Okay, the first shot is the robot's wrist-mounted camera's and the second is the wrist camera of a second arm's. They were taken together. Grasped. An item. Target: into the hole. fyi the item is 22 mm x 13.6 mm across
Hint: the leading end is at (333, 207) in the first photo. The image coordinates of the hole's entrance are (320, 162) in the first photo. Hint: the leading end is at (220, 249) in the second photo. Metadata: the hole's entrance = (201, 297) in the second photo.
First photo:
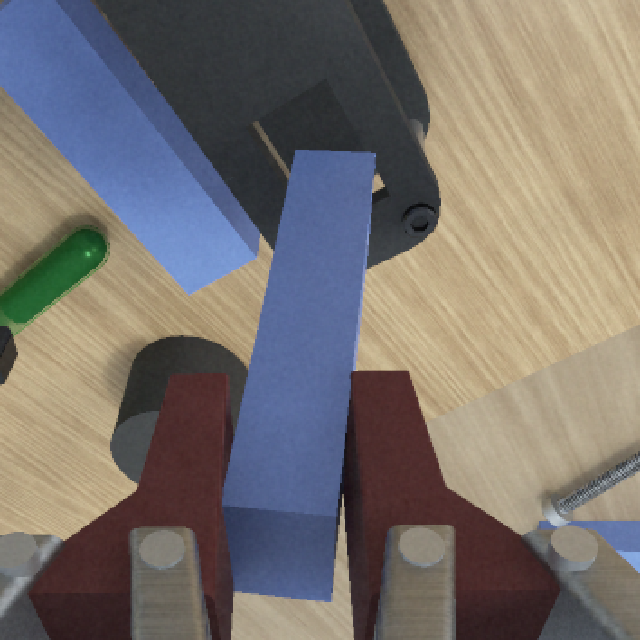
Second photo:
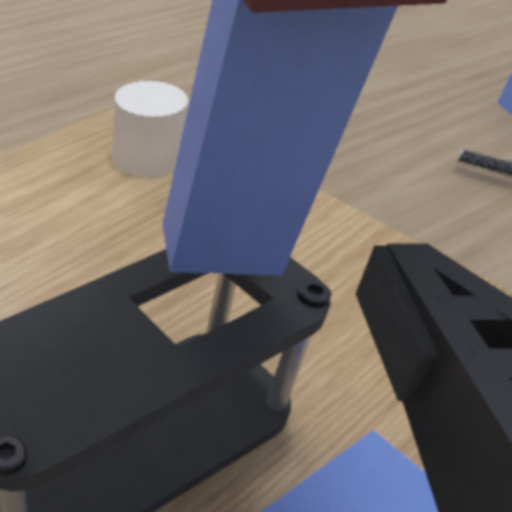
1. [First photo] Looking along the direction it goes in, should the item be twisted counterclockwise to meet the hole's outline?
Yes.
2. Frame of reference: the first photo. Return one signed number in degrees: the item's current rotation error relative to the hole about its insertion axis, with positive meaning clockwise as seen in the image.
31
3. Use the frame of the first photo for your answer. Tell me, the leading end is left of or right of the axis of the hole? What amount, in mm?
2.9 mm right
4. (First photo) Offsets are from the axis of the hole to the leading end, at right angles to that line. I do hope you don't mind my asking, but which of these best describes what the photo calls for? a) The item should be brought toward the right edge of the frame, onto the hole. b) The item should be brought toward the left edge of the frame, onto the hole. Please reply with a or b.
b
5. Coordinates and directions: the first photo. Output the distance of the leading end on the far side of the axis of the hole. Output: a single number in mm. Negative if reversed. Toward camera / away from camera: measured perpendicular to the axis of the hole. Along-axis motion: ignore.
2.9
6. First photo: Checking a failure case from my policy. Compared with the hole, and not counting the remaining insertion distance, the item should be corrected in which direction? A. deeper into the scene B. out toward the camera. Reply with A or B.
B
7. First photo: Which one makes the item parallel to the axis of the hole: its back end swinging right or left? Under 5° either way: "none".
none
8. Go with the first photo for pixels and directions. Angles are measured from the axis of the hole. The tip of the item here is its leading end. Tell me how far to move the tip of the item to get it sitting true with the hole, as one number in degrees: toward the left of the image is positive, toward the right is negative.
4°
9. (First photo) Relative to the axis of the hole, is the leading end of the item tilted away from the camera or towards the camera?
towards
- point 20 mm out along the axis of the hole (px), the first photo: (316, 222)
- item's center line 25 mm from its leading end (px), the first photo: (319, 301)
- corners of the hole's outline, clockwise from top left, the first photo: (245, 127), (326, 78), (390, 195), (314, 233)
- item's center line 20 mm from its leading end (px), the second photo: (247, 166)
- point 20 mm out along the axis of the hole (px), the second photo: (215, 219)
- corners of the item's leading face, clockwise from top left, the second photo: (162, 224), (267, 228), (282, 275), (170, 271)
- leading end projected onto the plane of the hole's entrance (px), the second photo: (212, 288)
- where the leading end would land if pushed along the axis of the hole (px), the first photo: (334, 177)
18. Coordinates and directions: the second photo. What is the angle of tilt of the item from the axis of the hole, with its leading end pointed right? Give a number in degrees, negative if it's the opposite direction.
-5
